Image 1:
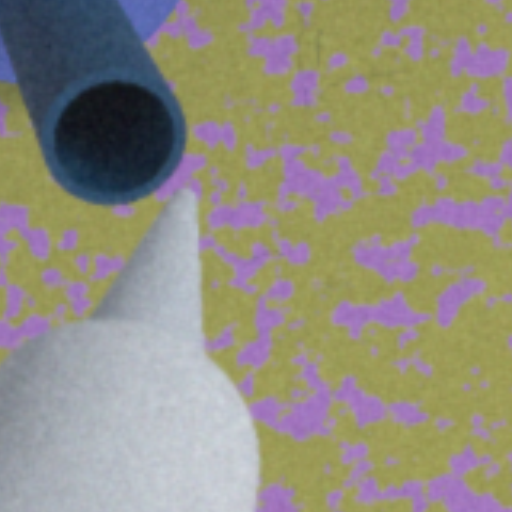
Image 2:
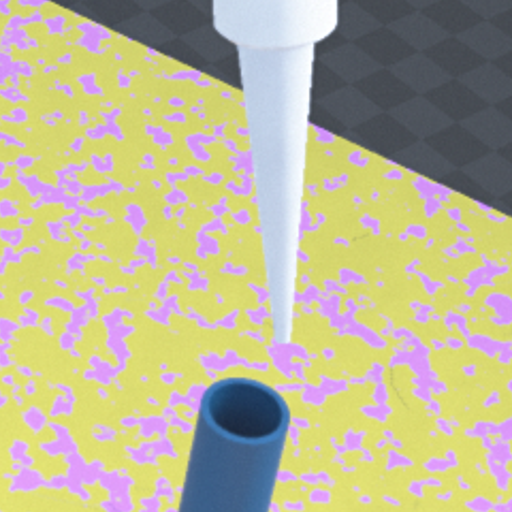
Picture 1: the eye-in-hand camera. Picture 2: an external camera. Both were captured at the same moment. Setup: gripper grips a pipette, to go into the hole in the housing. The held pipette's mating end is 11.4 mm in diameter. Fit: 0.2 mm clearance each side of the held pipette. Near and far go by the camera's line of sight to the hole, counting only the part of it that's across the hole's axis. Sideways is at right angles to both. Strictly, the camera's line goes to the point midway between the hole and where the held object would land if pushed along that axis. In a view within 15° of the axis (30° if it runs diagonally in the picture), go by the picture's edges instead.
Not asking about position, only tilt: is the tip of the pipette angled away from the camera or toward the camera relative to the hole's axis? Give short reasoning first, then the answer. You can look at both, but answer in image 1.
Tip at (183, 200)
50 mm back along its center line: (121, 420)
If it were straight, that would be at (330, 481)
The difference has a component of 125.2 px toward the camera
At about 13.78 px/mm, that's 125.2 / 13.78 = 9.1 mm
Its tail end leans asin(9.1 / 50) = 10° that way, so its tip points away from the camera
Answer: Away
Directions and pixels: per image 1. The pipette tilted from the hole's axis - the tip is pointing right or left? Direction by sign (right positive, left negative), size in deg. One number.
12
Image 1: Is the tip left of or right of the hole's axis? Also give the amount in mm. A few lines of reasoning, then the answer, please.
Tip at (183, 200), hole at (114, 138)
Gap along the axis ≈ 18.4 mm
Pushed straight in, it lands at (148, 133)
Its miss has a component of 33.0 px right
Scale that way ≈ 10.33 px/mm
Offset = 33.0 / 10.33 = 3.2 mm
Answer: Right, 3.2 mm
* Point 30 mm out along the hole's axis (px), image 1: (168, 256)
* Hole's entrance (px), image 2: (245, 410)
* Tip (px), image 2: (282, 339)
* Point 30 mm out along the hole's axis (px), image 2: (274, 276)
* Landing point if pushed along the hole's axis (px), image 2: (264, 420)
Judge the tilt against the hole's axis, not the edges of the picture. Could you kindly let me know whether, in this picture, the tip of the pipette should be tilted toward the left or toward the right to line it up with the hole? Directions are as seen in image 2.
The tip should be tilted toward the left.
